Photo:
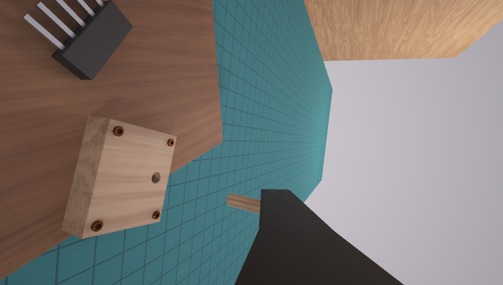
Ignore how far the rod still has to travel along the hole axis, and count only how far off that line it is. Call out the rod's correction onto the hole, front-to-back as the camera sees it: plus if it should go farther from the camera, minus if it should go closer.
+2 mm
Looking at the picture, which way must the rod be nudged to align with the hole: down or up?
Up
